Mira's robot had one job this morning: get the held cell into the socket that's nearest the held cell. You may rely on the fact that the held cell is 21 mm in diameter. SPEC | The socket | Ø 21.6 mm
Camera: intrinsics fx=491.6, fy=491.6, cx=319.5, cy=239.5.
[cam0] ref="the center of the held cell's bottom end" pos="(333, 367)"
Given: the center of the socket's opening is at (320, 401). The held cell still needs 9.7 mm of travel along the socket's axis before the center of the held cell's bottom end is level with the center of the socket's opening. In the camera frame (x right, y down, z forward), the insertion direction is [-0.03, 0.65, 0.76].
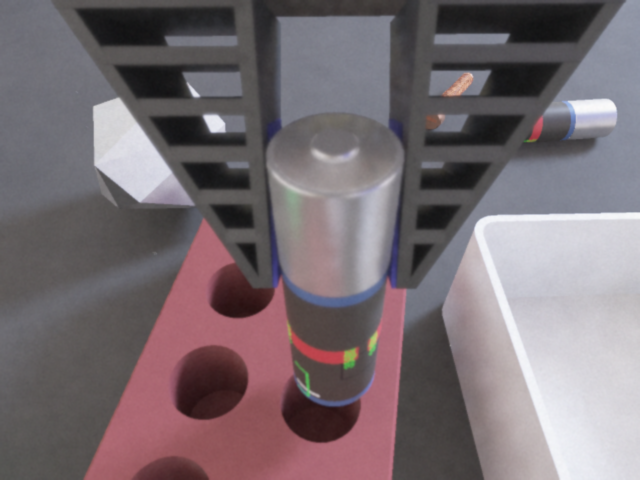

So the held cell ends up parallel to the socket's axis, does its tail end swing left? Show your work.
Leading end at (333, 367)
50 mm back along its center line: (334, 237)
If it were straight, that would be at (349, 242)
The difference has a component of 15.0 px left
At about 5.49 px/mm, that's 15.0 / 5.49 = 2.7 mm
Its tail end leans asin(2.7 / 50) = 3° that way, so its leading end points right
So: no
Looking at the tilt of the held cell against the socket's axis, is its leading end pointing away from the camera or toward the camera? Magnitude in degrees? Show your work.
If it were straight, the held cell would be seen about 26° from end-on
It's seen about 27° from end-on
Its tail end leans 27 - 26 = 1° away from the camera, so its leading end points toward the camera
So: toward, 1 degree
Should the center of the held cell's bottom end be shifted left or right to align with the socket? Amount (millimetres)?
left, 2.6 mm
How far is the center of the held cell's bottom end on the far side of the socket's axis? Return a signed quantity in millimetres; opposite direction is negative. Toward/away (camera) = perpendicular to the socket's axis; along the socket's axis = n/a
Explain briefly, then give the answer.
Leading end at (333, 367), socket at (320, 401)
Gap along the axis ≈ 9.7 mm
Pushed straight in, it lands at (332, 383)
Its miss has a component of 19.3 px away from the camera
Scale that way ≈ 3.55 px/mm
Offset = 19.3 / 3.55 = 5.4 mm
So: 5.4
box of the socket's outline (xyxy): [280, 364, 360, 443]
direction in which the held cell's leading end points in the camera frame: [0.02, 0.67, 0.74]
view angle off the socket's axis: 22 degrees
